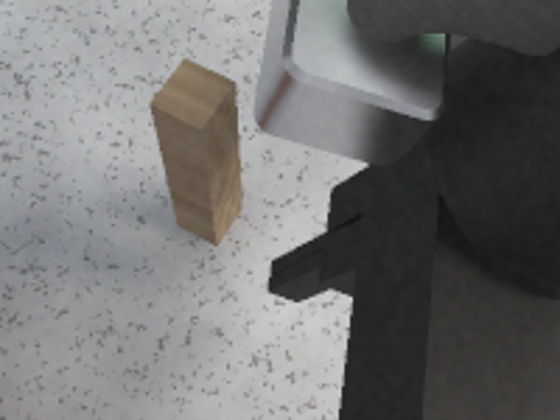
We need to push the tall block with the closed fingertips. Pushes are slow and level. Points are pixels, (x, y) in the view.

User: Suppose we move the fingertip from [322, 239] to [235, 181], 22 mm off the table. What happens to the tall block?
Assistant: It slides, and turns counterclockwise by about 25° (seen from above).
